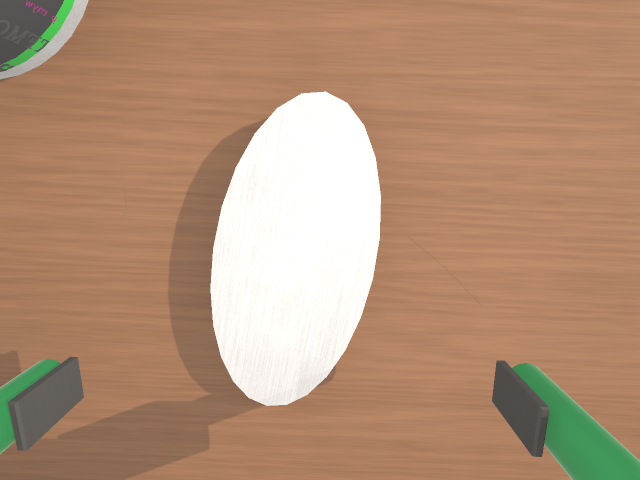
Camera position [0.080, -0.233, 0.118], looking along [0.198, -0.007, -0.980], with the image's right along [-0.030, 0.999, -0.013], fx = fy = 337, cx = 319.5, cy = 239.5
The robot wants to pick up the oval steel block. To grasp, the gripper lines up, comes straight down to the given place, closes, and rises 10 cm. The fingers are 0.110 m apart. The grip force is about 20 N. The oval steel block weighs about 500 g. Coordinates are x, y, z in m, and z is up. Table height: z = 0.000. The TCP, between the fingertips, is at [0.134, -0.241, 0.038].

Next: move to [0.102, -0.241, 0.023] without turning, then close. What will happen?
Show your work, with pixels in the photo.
Open fingertips: [103, 247] and [481, 248]
Their height above the table: 0.023 m
Way in: clear.
Between the pads: nothing. They close 0.007 m short of it.
Answer: The fingers miss it, and close on air.

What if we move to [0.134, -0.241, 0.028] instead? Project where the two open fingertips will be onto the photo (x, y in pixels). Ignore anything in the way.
[103, 358] and [478, 361]

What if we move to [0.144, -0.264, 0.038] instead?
[4, 404] and [404, 408]
